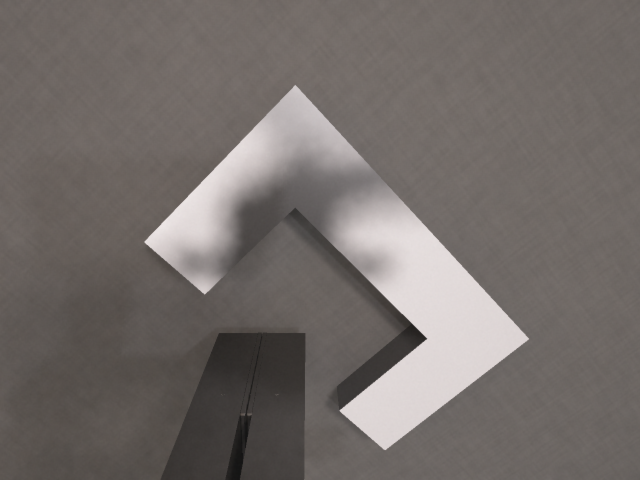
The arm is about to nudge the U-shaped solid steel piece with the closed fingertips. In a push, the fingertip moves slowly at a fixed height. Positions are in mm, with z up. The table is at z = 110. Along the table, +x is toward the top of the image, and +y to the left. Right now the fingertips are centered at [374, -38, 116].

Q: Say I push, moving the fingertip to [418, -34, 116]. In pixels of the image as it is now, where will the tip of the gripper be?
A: [236, 204]

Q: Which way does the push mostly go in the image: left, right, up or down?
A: up

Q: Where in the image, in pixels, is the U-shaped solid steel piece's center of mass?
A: [359, 271]

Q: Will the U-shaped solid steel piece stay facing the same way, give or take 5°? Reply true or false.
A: false

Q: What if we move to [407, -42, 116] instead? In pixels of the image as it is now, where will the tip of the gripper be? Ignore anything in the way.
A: [274, 247]
